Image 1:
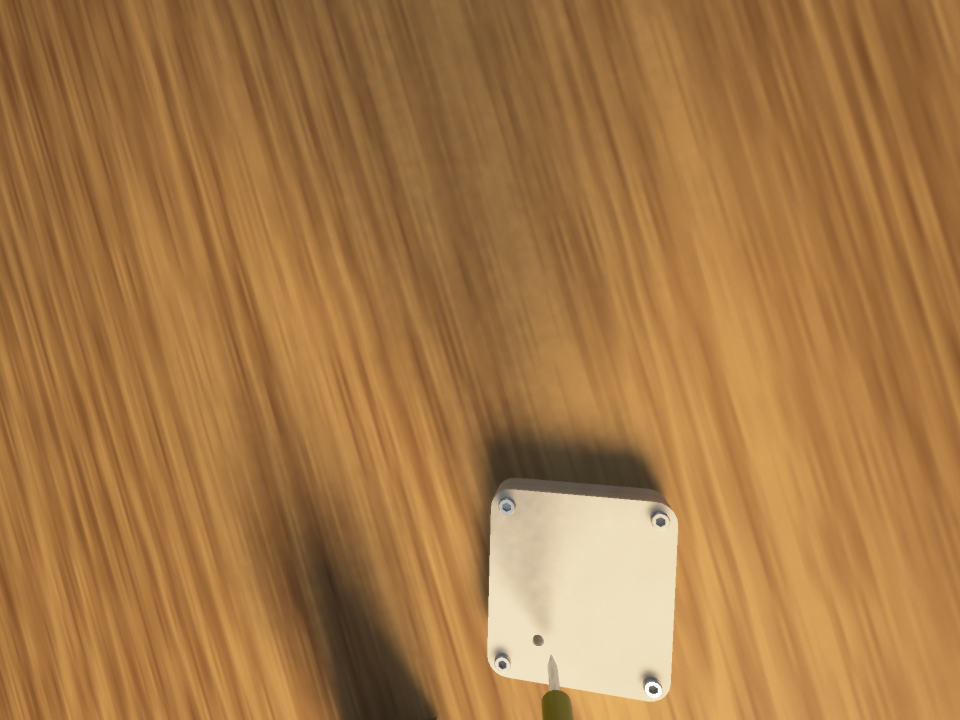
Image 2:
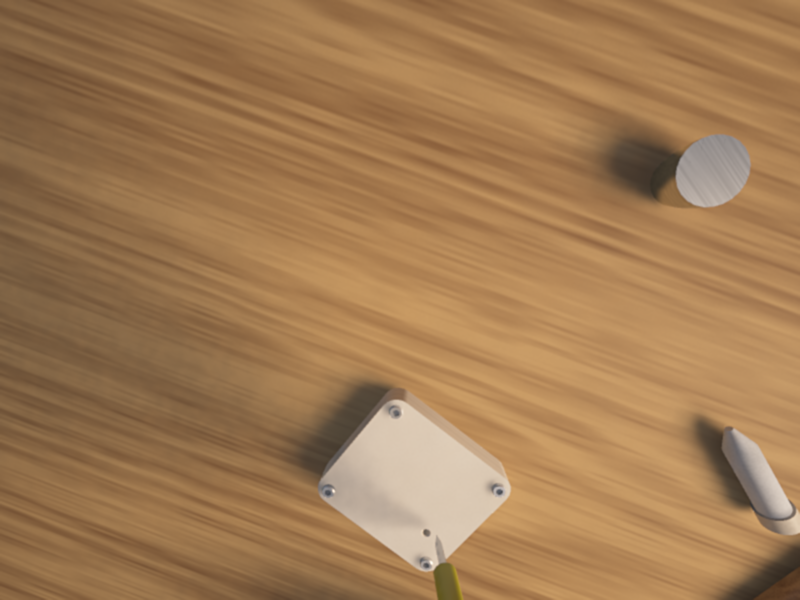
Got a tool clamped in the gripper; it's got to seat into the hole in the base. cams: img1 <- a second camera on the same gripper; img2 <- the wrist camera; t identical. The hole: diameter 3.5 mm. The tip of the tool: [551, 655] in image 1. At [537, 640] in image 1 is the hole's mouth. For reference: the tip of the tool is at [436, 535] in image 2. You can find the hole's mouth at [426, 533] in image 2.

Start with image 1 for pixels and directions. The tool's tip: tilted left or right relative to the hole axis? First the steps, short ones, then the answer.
Tip at [551, 655]
20 mm back along its center line: [557, 712]
If it were straight, that would be at [549, 706]
The difference has a component of 8.8 px right
At about 3.72 px/mm, that's 8.8 / 3.72 = 2.4 mm
Its back end leans asin(2.4 / 20) = 7° that way, so its tip points left
So: left

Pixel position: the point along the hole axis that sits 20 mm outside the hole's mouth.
[533, 687]

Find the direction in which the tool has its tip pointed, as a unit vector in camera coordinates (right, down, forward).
[0.07, -0.11, 0.99]

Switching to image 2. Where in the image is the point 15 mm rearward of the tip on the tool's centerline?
[443, 567]

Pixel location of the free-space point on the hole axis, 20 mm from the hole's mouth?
[426, 577]

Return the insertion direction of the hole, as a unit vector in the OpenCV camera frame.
[0.08, -0.17, 0.98]

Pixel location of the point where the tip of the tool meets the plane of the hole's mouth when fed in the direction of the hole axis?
[436, 528]

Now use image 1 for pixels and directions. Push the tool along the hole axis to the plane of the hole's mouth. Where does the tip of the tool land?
[551, 648]

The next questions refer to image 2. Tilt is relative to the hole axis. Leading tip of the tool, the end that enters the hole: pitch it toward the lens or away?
Toward the lens

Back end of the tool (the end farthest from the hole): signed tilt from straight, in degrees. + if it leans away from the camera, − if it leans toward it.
-3°

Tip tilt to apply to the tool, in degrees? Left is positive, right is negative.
-7°

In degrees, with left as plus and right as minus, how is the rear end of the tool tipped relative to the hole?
-7°
